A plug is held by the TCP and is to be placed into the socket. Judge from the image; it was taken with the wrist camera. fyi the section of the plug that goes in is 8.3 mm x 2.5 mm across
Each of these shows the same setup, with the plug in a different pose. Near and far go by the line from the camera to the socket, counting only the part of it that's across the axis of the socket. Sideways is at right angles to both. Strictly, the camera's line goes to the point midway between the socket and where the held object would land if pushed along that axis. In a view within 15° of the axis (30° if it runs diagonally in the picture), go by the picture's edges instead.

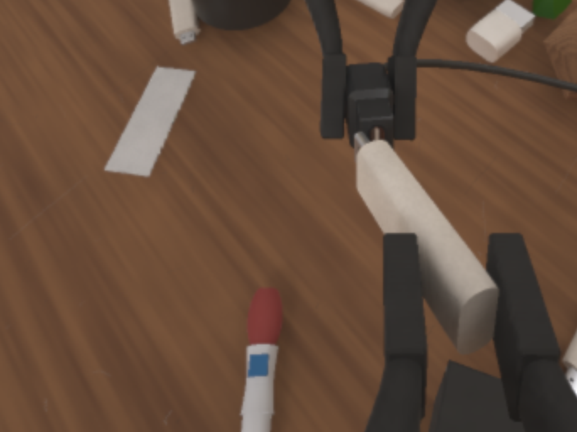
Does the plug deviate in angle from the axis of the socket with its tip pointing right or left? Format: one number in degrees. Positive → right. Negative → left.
-16

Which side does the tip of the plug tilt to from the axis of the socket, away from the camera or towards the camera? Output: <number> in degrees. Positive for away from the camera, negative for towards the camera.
-4

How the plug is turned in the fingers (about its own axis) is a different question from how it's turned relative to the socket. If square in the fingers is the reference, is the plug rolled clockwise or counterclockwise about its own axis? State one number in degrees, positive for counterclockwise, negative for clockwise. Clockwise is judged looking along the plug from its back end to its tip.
0

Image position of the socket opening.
(377, 143)

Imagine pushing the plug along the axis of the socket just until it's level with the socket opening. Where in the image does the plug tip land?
(358, 145)

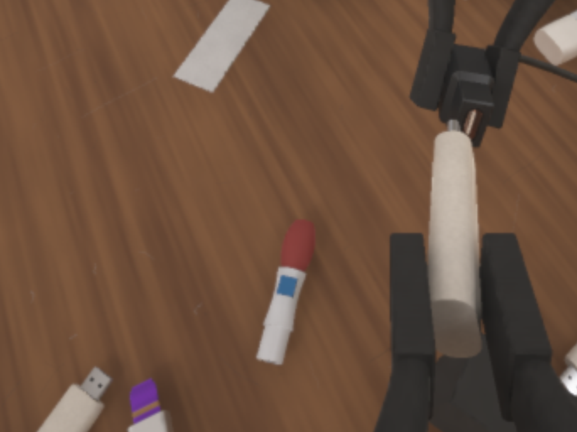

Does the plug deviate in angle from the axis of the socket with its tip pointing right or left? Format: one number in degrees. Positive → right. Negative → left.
6

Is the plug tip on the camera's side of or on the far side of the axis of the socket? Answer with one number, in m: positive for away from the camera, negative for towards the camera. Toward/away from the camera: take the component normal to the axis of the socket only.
-0.0032

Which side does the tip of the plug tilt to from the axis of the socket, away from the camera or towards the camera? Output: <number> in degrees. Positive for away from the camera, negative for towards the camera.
3

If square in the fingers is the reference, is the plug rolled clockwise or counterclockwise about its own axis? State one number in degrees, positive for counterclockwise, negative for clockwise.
12

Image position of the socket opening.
(471, 125)

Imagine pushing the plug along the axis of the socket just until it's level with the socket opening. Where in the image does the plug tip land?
(452, 117)

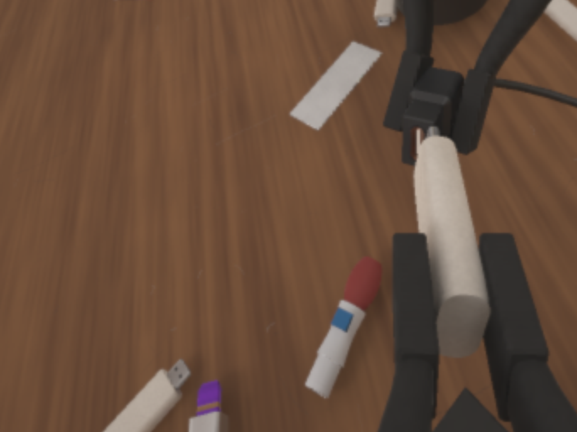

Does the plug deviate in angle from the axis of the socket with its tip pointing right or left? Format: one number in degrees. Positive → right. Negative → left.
-21

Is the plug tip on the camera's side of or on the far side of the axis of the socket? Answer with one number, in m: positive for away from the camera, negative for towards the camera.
-0.0035

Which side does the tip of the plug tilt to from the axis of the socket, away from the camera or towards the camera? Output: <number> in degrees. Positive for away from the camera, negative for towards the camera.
8

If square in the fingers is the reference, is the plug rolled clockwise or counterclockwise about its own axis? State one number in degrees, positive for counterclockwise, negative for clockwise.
-9

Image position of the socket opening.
(417, 143)

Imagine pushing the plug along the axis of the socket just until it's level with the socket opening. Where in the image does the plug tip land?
(432, 138)

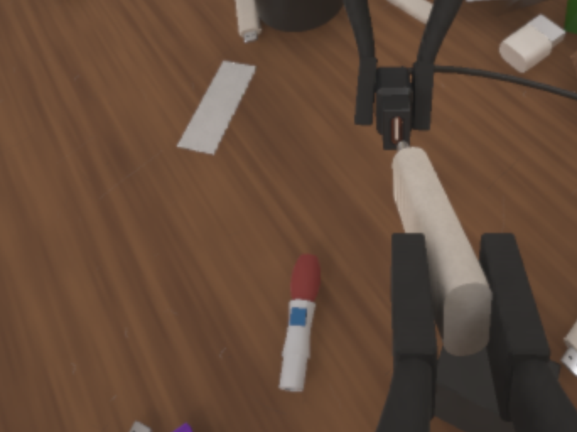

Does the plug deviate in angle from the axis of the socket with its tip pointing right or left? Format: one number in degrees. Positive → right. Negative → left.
-8

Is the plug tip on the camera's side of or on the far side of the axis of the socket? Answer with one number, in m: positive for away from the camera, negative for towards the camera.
-0.0112

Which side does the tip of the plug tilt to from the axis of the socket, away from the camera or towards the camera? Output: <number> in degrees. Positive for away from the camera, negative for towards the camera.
5

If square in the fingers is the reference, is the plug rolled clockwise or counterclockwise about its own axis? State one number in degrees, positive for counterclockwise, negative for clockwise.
1

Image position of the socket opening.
(396, 130)

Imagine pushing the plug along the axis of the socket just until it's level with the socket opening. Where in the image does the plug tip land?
(394, 96)

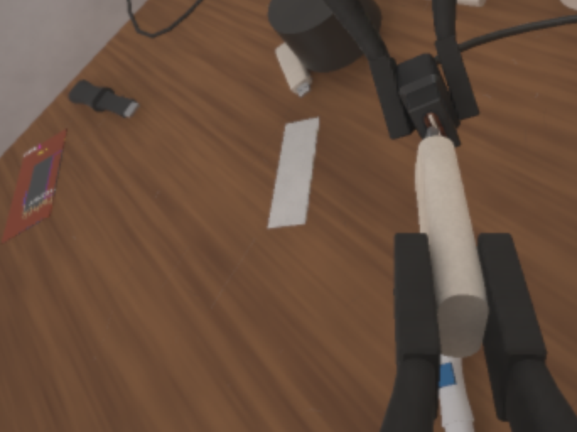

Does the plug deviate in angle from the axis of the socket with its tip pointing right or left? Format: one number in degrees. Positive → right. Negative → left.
3

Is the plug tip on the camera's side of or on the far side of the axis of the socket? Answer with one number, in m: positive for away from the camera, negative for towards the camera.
0.0022

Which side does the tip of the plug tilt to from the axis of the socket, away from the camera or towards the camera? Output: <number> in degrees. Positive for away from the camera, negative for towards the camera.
-3

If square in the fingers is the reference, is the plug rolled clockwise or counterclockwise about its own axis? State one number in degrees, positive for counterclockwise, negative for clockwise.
-5

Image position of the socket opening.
(435, 129)

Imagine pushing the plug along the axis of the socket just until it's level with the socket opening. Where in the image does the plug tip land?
(430, 139)

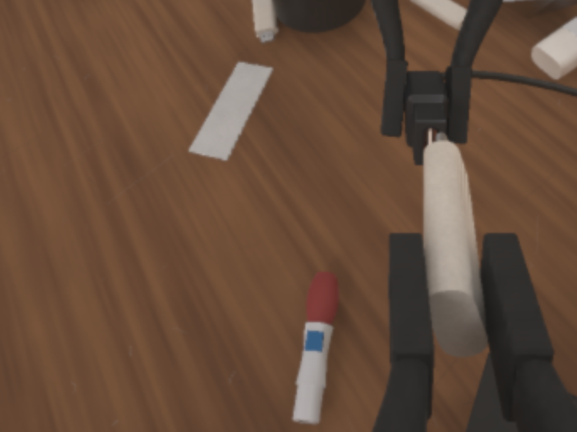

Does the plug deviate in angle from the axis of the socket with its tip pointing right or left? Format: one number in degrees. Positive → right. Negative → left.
4

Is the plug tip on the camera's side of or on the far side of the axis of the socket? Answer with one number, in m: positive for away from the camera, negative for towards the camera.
-0.0052

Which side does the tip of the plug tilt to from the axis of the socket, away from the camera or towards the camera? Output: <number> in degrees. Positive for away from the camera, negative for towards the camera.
3

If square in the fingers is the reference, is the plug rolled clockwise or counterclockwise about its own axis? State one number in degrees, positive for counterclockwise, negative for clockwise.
18

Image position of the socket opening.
(430, 143)

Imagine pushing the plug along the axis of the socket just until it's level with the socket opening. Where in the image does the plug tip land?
(440, 124)

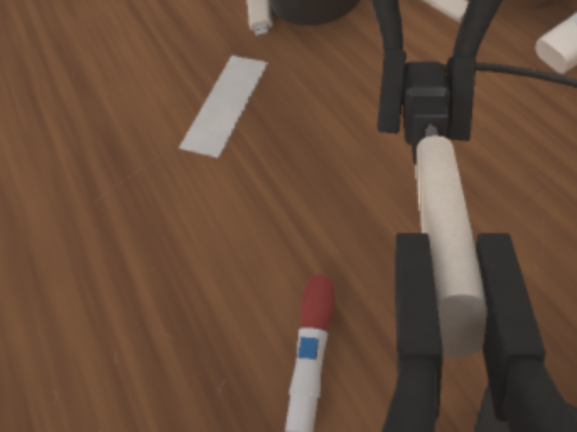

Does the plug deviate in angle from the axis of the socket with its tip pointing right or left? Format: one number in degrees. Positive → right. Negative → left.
0

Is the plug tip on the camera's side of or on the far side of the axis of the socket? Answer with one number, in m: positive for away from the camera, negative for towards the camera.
0.0000

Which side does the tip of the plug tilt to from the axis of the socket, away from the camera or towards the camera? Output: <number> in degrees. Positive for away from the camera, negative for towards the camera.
0

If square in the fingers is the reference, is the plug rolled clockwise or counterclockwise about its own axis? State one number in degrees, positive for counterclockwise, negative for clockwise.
0

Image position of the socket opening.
(430, 140)

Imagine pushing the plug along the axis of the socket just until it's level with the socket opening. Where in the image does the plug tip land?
(430, 140)

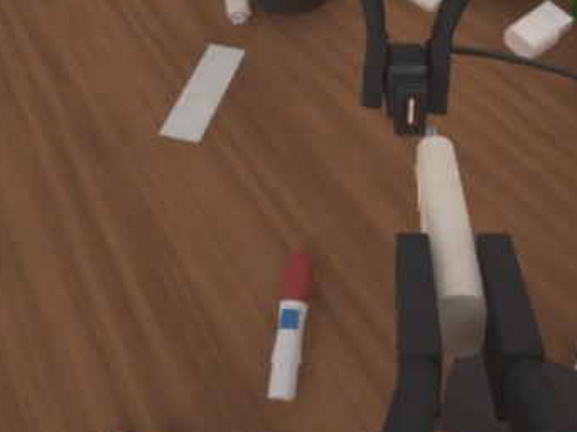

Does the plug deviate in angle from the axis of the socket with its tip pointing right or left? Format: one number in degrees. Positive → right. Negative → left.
3

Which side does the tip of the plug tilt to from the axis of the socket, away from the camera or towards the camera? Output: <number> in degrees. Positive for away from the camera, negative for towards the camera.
1

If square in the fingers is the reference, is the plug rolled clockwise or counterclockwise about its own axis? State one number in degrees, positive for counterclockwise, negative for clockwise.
0

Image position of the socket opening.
(411, 113)

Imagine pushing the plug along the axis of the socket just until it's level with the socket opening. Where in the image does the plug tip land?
(423, 111)
